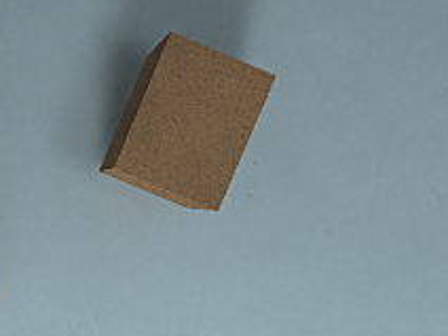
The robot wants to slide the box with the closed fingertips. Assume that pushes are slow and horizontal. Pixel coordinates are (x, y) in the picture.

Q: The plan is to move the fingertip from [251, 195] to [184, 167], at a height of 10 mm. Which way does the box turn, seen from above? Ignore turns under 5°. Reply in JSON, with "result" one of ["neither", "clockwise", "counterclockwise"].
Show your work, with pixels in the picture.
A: In the picture, it goes mostly left.
The center of mass is at [180, 127]. Projected to the push's height, it's at [172, 130].
The push's line passes below the center of mass.
Pushing left, below the center of mass, turns it clockwise.
Answer: {"result": "clockwise"}
